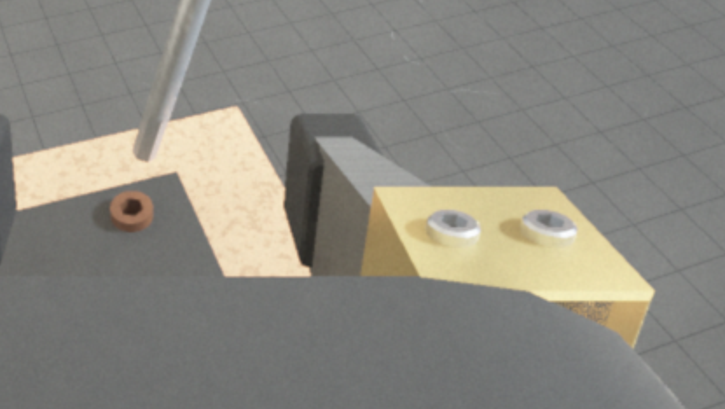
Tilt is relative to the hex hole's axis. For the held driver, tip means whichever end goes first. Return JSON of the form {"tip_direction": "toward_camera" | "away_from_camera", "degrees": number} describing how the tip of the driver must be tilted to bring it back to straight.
{"tip_direction": "away_from_camera", "degrees": 6.3}

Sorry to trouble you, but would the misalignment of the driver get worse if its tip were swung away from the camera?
No

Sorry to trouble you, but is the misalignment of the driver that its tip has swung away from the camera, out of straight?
No

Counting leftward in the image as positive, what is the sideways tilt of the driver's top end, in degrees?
-15.7°

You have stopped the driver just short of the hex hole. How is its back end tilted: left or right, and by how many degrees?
Right, 15.7°

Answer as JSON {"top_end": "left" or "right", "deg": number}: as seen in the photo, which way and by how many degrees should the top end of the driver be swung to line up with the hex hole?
{"top_end": "left", "deg": 15.7}

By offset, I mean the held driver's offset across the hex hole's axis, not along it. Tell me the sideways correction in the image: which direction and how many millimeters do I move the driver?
Left, 3 mm

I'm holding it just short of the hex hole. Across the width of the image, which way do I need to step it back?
To the left.

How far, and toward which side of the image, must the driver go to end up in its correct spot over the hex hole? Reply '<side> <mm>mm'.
left 3mm

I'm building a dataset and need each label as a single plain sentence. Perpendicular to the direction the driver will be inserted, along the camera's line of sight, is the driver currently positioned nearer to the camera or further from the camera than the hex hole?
It is positioned nearer to the camera.

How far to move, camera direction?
8 mm away from the camera.

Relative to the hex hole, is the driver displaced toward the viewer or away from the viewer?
Toward the viewer
